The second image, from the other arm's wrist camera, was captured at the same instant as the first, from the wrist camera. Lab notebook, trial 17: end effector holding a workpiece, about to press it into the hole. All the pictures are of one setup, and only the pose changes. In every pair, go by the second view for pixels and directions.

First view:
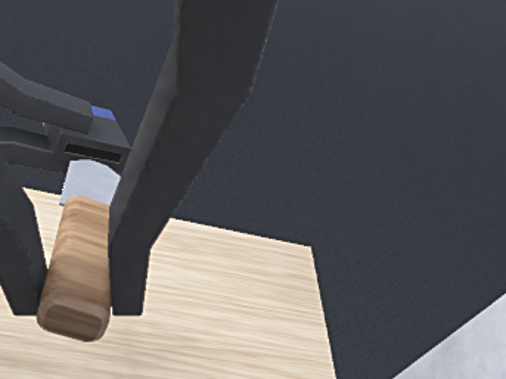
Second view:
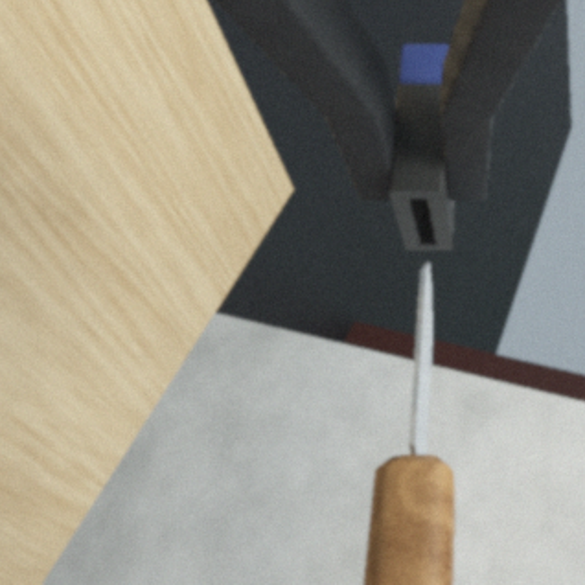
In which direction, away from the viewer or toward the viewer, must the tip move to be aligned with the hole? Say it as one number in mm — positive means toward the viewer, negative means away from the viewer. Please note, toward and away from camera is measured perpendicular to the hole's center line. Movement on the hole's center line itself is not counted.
-2.0

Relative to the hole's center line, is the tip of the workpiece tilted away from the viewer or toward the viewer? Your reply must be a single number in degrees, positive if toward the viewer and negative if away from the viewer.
-18

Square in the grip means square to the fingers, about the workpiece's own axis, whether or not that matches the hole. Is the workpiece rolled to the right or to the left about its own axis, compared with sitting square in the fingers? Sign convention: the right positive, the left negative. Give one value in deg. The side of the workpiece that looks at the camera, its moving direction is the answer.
21

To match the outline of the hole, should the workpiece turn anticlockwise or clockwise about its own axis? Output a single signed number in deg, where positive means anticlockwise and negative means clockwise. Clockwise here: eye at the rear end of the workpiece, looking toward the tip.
1

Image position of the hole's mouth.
[423, 223]

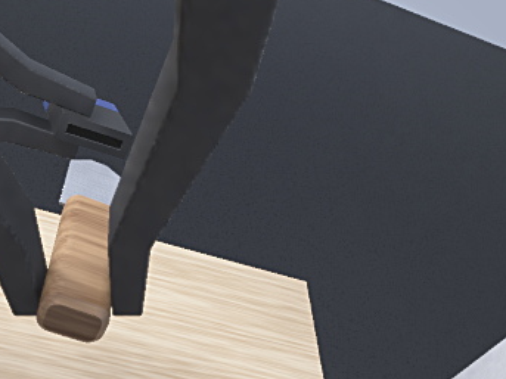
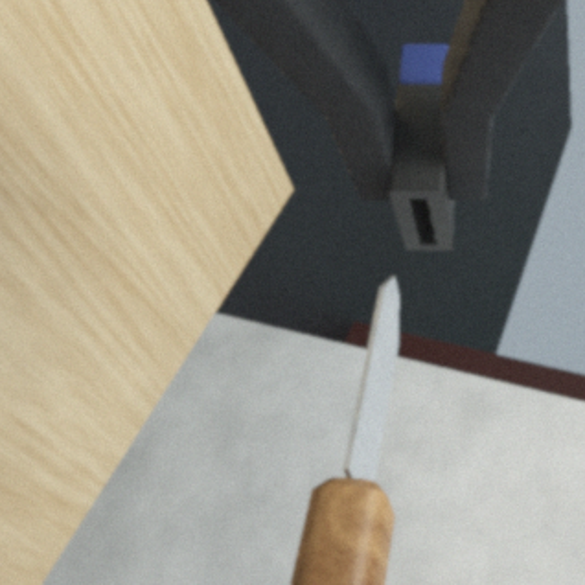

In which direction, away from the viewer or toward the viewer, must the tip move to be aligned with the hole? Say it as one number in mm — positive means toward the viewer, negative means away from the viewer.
1.1

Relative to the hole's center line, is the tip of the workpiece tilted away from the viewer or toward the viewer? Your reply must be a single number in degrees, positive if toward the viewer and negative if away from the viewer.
-14

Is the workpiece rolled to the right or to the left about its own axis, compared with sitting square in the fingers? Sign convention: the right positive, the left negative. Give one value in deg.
22

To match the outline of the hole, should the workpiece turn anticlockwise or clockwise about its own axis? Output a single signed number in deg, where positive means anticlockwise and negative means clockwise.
-1

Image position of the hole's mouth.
[423, 223]

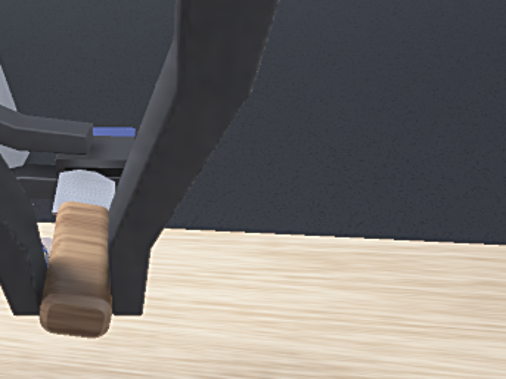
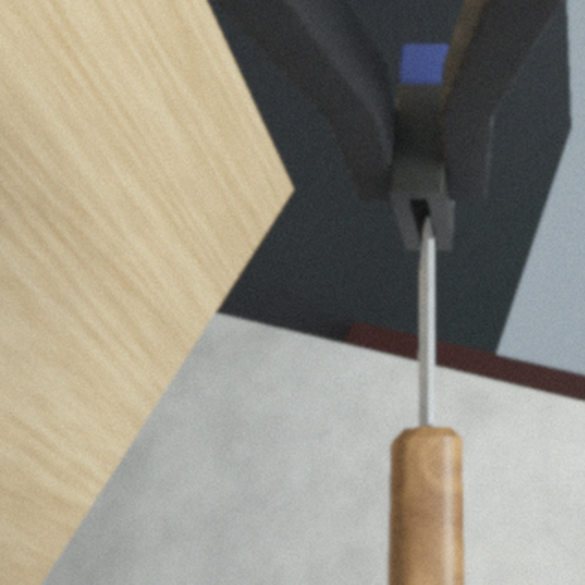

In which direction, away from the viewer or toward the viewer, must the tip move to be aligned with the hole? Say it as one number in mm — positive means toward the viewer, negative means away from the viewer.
-3.1

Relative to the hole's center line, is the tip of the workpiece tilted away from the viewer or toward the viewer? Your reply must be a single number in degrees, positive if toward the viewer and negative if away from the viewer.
2

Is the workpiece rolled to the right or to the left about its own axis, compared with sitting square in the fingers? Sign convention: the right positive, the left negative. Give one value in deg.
11

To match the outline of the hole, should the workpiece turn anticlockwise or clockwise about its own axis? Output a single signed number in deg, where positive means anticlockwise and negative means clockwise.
11

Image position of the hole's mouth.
[423, 223]

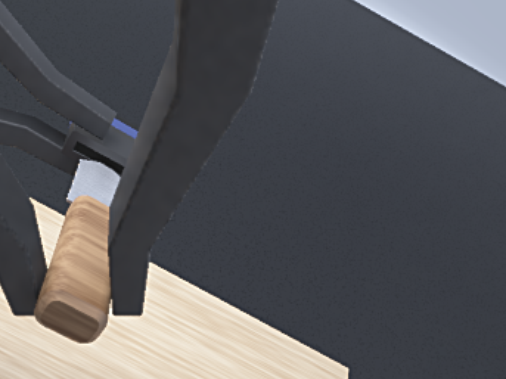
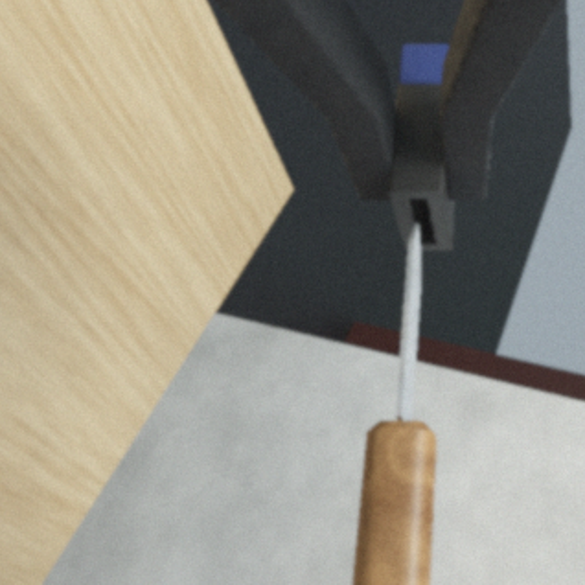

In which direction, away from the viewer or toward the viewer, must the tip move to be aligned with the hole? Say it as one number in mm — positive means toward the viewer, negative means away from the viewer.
2.9

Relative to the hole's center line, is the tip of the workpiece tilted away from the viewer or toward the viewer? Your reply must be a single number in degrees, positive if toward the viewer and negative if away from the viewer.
-2

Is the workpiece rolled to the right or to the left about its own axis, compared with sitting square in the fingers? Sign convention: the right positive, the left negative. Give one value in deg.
32

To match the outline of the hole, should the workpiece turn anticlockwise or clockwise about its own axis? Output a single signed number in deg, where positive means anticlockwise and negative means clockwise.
2

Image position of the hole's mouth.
[423, 223]

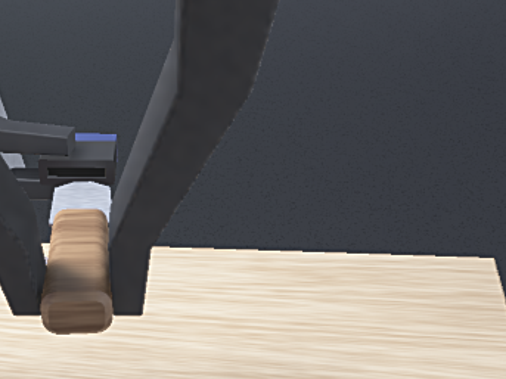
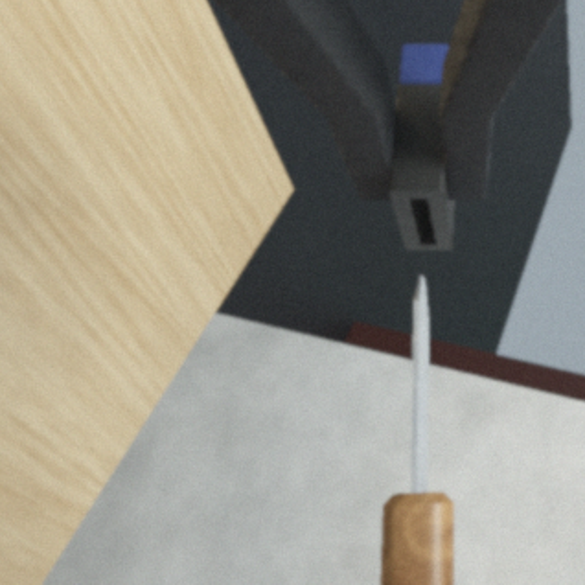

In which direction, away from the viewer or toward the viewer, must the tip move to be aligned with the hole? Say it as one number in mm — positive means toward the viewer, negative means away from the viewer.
3.8

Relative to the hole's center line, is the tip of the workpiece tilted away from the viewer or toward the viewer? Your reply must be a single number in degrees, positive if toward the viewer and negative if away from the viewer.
4

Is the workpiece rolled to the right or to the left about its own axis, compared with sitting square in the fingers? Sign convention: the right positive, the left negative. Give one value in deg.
0

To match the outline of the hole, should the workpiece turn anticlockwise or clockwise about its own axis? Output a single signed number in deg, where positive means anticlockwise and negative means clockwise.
0

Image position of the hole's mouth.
[423, 223]

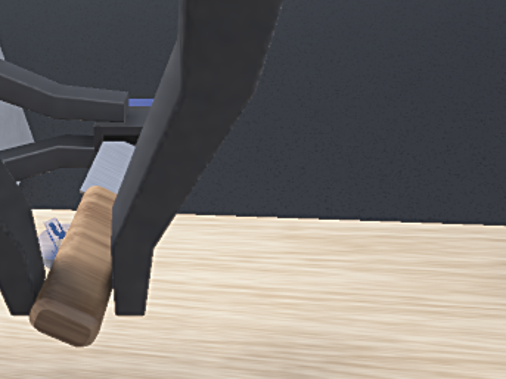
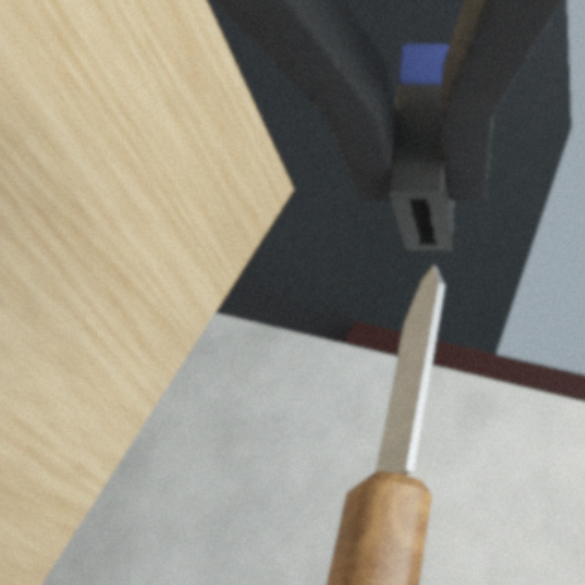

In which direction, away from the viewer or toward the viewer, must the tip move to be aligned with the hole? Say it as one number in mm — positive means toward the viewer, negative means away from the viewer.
-0.3

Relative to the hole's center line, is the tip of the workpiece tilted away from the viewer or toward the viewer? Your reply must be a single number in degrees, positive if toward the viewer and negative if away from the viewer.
-9

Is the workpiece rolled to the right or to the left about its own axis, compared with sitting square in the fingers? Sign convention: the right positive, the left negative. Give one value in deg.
24

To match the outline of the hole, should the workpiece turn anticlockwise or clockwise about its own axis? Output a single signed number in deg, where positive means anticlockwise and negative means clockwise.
24

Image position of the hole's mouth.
[423, 223]
